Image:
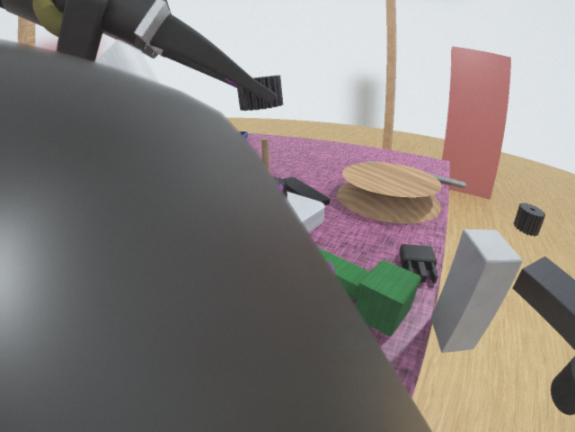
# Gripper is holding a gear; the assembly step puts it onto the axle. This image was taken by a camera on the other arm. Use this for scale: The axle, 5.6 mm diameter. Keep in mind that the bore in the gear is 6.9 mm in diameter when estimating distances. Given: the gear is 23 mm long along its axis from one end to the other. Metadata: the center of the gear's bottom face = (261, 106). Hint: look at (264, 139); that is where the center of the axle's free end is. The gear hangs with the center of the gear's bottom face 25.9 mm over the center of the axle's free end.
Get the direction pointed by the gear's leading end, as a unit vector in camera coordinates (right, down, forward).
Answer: [0.09, 0.86, 0.50]
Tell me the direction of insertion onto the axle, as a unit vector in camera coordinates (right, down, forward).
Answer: [0.02, 0.89, 0.46]
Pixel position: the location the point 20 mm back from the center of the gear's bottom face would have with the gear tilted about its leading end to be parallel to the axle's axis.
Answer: (260, 81)
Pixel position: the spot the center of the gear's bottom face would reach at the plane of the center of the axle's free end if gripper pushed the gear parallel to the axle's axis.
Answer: (263, 139)
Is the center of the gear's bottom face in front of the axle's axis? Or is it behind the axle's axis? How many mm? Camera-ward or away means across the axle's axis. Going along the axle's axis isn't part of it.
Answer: Hard to tell from this view: somewhere between 6.0 mm in front and 11.0 mm behind. I'd look again from closer, or from another side.
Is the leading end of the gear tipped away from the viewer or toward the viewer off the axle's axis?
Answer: away
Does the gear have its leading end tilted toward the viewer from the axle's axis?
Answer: no
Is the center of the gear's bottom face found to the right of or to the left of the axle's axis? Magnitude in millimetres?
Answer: left, 1.2 mm
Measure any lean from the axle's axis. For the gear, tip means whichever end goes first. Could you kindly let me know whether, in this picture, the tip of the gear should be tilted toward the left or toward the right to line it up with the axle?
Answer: The tip should be tilted toward the left.
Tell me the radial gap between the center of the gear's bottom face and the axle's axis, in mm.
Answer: 1.2 mm
